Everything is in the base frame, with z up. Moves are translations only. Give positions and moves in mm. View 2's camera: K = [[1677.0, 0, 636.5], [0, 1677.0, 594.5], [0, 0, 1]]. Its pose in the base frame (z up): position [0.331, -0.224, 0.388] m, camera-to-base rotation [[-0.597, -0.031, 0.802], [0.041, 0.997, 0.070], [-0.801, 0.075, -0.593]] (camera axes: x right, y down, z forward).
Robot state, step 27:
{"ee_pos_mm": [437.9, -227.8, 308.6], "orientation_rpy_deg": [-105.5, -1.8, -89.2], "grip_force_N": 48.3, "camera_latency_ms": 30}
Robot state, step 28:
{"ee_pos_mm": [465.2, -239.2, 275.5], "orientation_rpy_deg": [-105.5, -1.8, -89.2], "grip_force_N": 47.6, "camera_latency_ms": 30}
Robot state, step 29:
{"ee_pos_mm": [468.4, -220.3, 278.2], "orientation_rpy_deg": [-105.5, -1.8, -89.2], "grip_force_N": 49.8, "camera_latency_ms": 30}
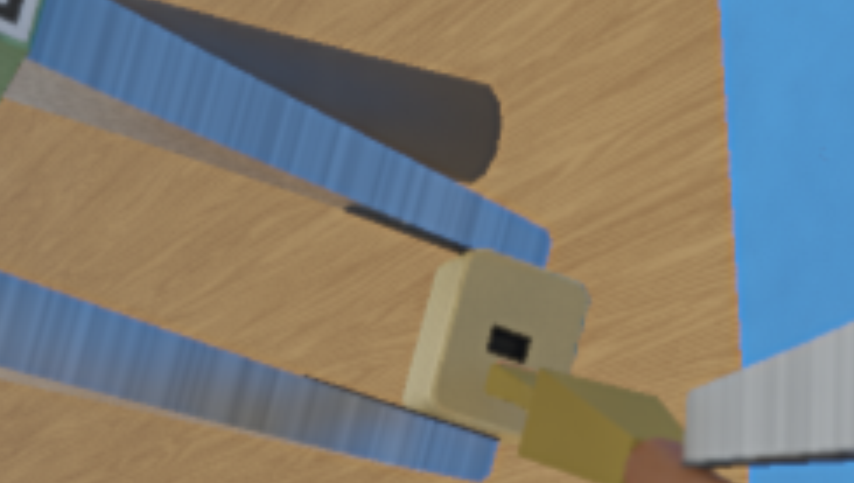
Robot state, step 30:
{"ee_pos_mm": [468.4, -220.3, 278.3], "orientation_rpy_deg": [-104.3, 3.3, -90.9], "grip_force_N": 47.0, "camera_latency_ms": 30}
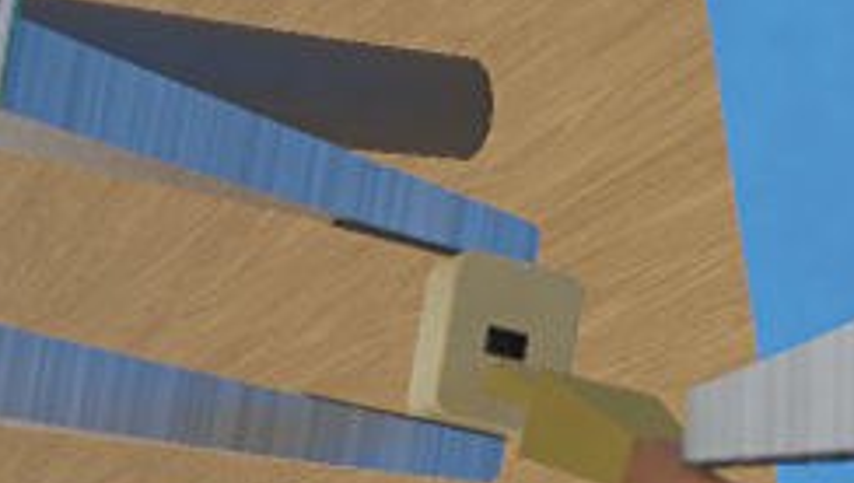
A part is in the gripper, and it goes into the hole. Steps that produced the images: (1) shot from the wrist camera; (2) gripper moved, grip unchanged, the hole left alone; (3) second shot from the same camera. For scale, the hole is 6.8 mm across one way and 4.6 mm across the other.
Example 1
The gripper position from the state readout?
[468.4, -220.3, 278.3]
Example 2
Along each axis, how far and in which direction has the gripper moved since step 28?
[3.2, 18.9, 2.8]
